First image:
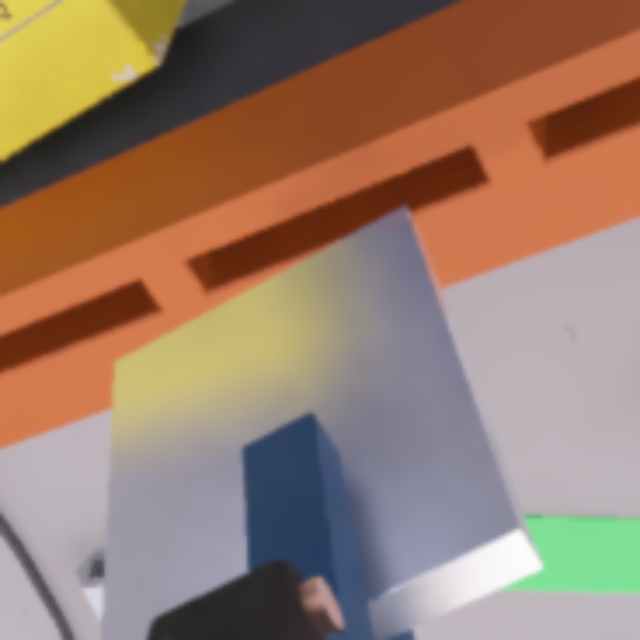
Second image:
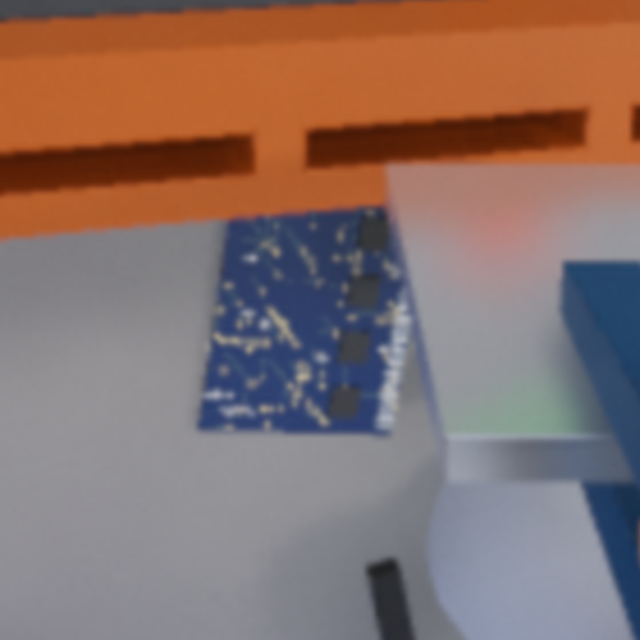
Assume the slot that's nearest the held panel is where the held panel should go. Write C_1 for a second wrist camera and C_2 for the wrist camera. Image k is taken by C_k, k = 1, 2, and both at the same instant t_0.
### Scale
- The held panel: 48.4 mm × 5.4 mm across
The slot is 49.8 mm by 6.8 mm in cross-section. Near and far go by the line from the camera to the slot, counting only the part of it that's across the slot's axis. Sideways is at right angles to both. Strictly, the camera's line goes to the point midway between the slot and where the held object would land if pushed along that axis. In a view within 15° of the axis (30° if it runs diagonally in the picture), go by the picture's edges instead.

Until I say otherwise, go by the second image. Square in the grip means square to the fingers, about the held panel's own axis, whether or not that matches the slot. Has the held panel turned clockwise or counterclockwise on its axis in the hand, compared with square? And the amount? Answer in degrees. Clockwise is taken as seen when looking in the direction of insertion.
0.0°
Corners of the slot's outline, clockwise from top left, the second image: (307, 130), (588, 108), (586, 147), (307, 170)
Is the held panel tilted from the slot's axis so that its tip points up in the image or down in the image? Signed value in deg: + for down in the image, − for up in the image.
-11.5
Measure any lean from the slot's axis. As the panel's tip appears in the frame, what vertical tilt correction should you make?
Tip tilted down
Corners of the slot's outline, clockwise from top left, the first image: (184, 262), (470, 146), (490, 183), (205, 294)
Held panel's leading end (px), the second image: (540, 179)
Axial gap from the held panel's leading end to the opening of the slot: 18.6 mm
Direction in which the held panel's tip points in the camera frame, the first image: [-0.03, -0.50, 0.87]
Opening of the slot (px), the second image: (451, 139)
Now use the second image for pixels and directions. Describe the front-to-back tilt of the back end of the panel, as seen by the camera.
Leaning toward the camera
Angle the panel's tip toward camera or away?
toward
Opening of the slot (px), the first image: (331, 224)
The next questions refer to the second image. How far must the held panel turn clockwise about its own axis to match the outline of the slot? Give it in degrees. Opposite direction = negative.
0.0
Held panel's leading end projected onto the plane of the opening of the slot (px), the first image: (283, 228)
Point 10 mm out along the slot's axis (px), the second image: (475, 154)
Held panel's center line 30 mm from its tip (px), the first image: (279, 399)
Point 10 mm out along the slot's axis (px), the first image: (323, 261)
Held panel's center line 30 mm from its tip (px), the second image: (580, 254)
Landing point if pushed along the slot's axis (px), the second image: (491, 150)
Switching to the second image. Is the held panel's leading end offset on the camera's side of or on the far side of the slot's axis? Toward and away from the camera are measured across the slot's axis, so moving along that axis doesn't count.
Far side
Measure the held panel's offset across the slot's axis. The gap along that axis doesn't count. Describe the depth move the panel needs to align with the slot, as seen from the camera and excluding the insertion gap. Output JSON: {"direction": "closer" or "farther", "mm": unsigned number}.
{"direction": "closer", "mm": 7.4}
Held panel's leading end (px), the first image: (265, 299)
